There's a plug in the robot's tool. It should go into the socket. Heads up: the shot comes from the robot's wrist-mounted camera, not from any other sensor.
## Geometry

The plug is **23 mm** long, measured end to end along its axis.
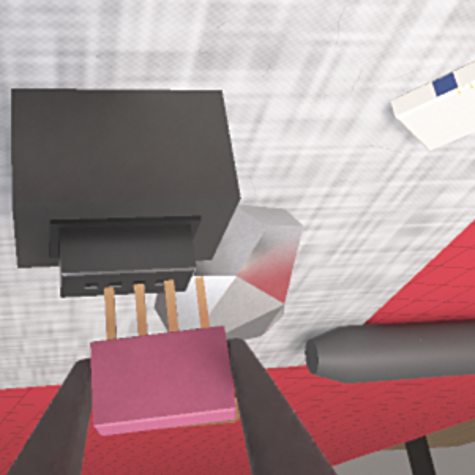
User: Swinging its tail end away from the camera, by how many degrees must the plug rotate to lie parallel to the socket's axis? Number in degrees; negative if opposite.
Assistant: 2
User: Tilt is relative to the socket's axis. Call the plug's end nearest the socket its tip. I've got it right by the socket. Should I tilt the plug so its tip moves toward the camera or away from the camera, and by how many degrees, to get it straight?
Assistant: Tip toward the camera, 2°
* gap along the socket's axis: 13.6 mm
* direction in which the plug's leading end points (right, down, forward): [-0.11, -0.86, 0.51]
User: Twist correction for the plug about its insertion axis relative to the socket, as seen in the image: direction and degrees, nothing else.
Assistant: clockwise 13°
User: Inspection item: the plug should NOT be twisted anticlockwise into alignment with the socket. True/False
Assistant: True
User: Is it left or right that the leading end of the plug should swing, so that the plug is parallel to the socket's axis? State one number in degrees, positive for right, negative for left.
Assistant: -1
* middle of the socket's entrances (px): (127,284)
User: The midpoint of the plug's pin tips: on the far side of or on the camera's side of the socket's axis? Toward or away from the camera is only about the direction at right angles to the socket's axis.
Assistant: camera's side
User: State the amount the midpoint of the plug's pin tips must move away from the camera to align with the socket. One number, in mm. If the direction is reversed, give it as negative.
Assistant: 32.5
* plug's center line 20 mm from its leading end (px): (164,403)
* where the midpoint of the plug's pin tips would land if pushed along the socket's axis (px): (146,212)
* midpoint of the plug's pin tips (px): (154,284)
